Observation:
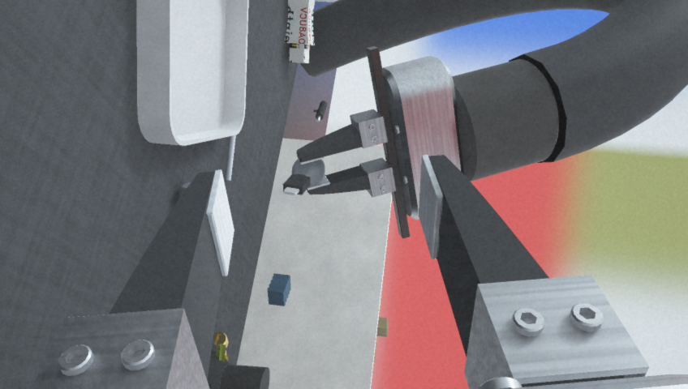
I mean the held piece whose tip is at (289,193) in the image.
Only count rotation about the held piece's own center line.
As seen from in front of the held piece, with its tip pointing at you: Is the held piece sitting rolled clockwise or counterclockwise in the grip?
Clockwise
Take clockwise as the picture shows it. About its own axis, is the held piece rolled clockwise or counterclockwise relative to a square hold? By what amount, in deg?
13 degrees clockwise
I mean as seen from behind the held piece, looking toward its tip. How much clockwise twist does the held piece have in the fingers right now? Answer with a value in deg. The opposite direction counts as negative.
-13
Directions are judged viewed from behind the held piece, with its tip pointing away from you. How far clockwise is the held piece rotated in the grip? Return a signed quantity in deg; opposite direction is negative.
-13
